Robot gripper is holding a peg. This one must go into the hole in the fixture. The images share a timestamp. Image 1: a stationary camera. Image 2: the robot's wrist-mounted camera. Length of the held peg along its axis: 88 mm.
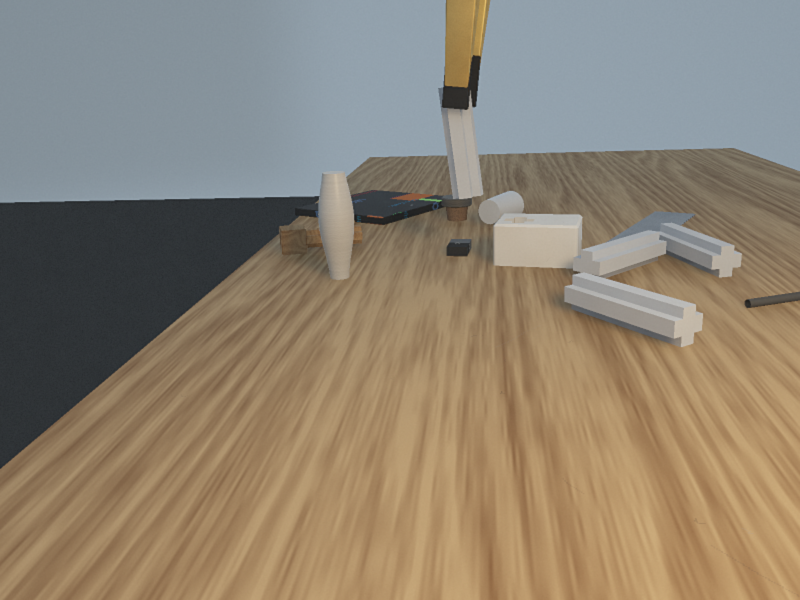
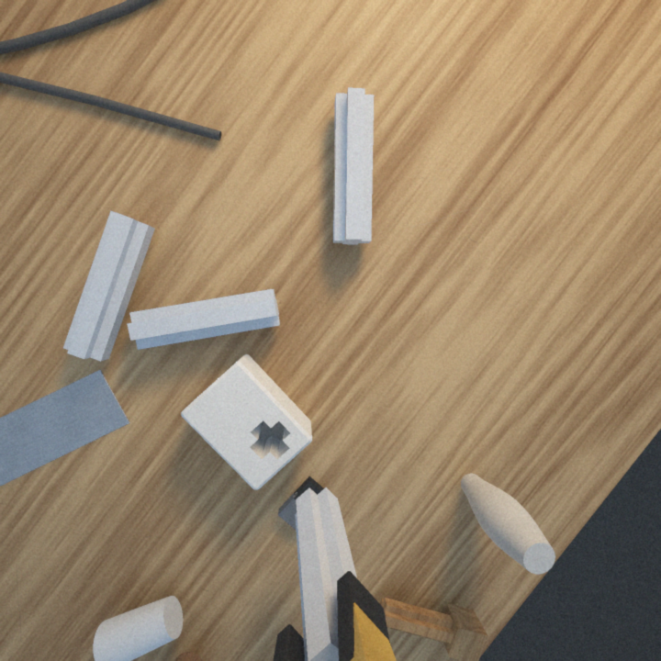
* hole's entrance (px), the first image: (519, 219)
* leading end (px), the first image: (468, 196)
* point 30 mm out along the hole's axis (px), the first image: (519, 182)
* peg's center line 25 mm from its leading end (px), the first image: (464, 165)
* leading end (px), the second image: (316, 506)
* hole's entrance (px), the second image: (270, 440)
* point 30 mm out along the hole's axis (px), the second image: (265, 461)
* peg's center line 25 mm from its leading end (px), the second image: (321, 538)
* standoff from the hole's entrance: 18.2 mm
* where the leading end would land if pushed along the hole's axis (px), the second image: (315, 490)
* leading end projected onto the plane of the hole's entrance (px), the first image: (468, 218)
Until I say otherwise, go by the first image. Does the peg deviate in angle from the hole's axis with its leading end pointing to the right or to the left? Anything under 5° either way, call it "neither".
right
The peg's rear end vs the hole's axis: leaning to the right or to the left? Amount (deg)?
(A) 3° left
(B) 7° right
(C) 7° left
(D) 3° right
C
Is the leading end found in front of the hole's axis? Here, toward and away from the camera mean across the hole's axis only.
no
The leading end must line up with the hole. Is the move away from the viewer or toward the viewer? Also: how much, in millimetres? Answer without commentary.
8.8 mm toward
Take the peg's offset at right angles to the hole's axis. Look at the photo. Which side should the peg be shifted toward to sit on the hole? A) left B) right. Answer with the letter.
B
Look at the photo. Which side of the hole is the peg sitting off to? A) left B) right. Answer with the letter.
A
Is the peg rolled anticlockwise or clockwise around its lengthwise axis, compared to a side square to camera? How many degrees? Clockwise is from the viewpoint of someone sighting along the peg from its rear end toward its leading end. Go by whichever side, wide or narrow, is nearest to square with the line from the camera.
13° clockwise
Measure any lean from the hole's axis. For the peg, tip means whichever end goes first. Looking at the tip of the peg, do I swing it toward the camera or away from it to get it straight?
Away
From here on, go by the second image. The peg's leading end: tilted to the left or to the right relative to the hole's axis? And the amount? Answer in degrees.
4° left
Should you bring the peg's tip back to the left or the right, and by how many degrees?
The right, 4°
